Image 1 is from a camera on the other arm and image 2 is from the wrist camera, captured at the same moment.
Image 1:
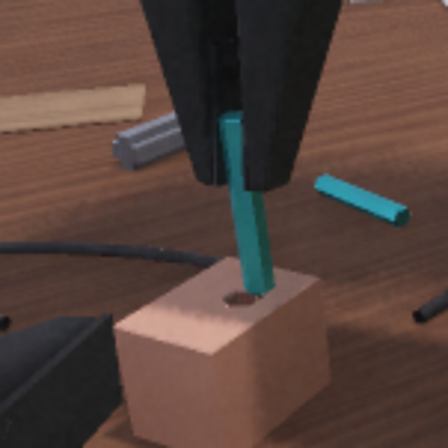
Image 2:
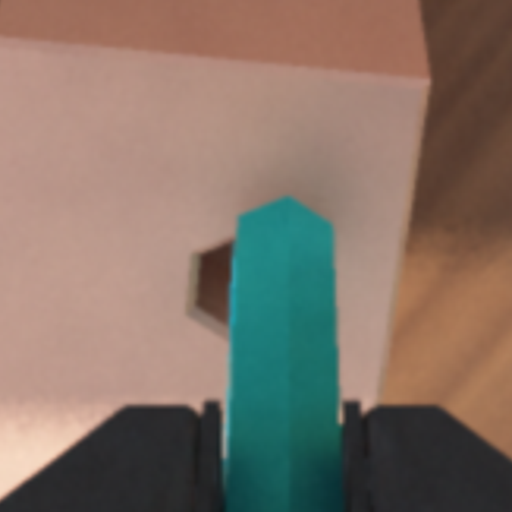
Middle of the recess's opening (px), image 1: [242, 297]
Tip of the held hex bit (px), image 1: [260, 289]
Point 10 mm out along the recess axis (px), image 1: [236, 257]
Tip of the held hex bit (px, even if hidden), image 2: [282, 240]
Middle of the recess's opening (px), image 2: [249, 289]
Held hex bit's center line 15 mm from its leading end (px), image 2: [282, 367]
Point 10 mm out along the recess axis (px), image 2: [247, 370]
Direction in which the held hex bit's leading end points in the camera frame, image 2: [0.00, -0.47, 0.88]
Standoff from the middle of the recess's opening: 0.6 mm
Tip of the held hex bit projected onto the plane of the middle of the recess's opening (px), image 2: [282, 236]
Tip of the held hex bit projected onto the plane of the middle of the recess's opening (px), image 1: [260, 291]
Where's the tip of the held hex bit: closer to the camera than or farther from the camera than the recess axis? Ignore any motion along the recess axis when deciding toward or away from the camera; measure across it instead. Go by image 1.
Farther
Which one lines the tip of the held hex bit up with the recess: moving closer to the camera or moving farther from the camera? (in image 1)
Closer
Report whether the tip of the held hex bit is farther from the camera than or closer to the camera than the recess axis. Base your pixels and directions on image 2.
Closer
